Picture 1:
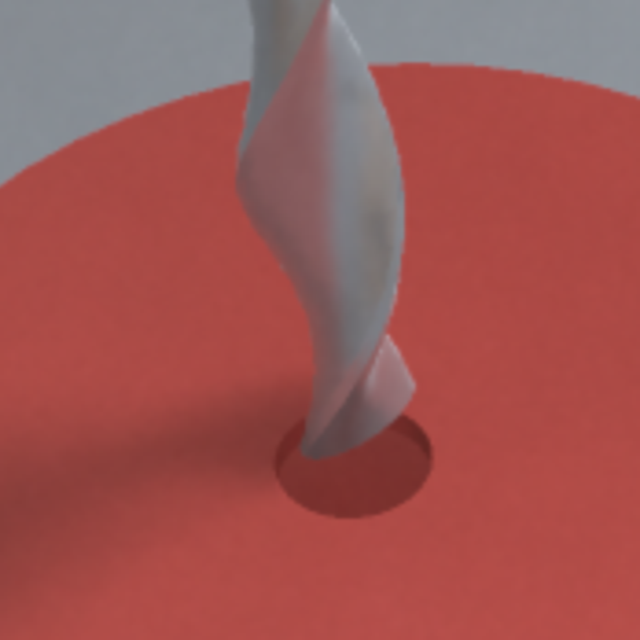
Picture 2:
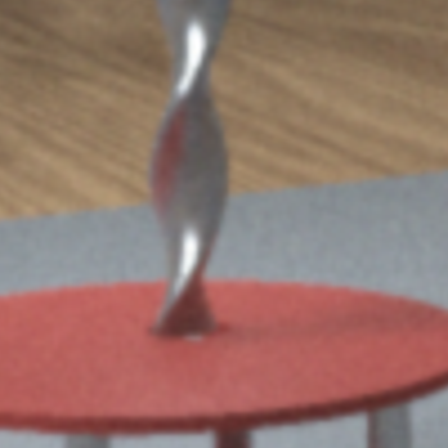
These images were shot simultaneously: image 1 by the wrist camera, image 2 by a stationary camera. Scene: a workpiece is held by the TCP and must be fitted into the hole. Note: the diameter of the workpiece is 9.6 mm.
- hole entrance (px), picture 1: (353, 458)
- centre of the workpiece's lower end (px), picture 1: (358, 416)
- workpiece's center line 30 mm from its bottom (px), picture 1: (292, 20)
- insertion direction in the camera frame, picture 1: [0.00, 0.72, 0.69]
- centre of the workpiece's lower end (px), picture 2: (184, 332)
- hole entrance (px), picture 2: (188, 328)
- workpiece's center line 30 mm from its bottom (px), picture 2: (191, 81)
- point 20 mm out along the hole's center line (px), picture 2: (183, 163)
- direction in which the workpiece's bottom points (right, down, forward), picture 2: [0.00, 0.98, 0.20]
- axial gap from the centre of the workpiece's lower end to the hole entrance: 0.4 mm
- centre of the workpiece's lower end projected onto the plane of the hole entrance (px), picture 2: (184, 335)
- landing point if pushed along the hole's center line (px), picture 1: (358, 420)

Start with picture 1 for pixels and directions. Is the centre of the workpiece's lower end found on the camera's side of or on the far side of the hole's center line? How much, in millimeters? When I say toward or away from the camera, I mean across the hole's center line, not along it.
far side, 3.5 mm

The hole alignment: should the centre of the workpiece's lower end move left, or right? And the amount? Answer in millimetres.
left, 0.5 mm

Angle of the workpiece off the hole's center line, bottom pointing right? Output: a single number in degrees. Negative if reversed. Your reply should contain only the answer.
3

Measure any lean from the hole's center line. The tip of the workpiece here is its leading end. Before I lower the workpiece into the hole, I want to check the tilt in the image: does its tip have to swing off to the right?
No
